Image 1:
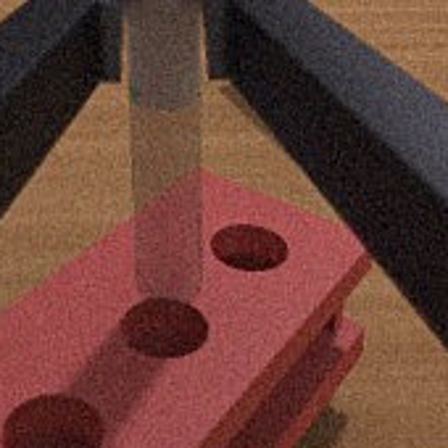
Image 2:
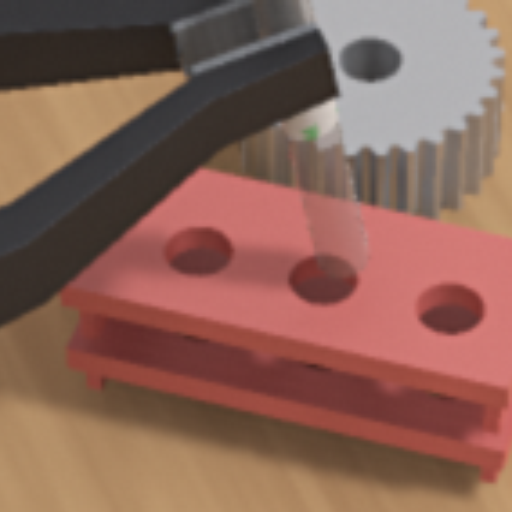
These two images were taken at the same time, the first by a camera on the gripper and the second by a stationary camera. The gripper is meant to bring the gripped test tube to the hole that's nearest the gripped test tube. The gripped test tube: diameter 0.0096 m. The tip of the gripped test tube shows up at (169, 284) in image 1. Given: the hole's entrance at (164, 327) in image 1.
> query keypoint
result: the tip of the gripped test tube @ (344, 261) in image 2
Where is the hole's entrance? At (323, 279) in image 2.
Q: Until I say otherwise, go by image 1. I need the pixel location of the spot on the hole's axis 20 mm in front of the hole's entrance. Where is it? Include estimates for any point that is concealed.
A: (171, 201)
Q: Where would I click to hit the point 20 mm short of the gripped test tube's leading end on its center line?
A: (166, 174)
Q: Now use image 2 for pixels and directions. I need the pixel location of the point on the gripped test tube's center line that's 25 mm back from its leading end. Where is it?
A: (319, 159)
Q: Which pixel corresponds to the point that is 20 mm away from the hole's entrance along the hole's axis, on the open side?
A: (323, 200)
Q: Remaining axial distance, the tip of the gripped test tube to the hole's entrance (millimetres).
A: 4 mm
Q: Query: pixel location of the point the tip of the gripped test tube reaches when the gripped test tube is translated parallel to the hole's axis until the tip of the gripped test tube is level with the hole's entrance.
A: (344, 277)
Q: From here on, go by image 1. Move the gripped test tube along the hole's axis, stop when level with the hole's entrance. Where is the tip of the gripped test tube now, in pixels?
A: (167, 309)
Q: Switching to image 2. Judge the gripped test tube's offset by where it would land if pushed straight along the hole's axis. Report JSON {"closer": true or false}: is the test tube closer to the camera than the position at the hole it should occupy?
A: {"closer": false}
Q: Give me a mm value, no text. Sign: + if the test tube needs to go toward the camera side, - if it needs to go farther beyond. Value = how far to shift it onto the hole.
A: 1
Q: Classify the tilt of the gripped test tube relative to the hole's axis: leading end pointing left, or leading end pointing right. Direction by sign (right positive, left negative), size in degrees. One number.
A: +10
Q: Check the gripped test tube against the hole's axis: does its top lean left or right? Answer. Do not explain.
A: Left
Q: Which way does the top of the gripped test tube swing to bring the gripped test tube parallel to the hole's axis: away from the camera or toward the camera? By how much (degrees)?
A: Toward, 1 deg
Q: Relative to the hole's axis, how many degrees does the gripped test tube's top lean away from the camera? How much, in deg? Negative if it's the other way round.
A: +1
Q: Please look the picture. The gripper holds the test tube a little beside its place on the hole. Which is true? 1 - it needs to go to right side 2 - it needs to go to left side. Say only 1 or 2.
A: 2
